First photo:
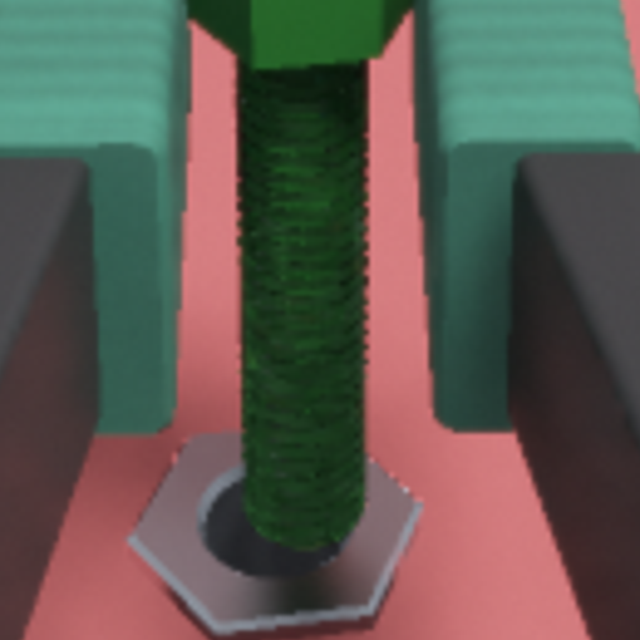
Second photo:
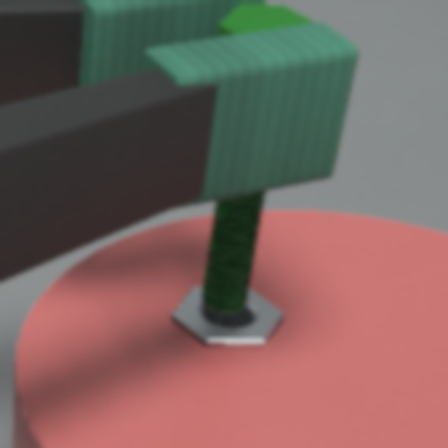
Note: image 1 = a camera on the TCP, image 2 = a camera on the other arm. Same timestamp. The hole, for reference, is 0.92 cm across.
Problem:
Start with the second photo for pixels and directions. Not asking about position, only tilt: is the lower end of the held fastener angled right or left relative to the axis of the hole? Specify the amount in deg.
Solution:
0 deg
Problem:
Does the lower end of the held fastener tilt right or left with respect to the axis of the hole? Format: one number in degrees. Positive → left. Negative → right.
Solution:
0
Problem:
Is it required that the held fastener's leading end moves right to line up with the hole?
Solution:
Yes
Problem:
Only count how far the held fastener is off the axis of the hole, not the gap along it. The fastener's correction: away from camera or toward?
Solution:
Away from the camera.
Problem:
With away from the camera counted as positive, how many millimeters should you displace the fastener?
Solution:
3.1 mm
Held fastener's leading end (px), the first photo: [304, 504]
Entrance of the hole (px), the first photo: [276, 517]
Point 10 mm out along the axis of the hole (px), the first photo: [274, 398]
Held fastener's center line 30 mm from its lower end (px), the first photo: [302, 120]
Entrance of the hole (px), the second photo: [228, 311]
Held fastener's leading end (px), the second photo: [223, 301]
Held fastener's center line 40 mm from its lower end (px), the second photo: [262, 60]
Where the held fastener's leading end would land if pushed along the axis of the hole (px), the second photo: [220, 320]
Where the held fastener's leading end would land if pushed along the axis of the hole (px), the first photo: [305, 549]
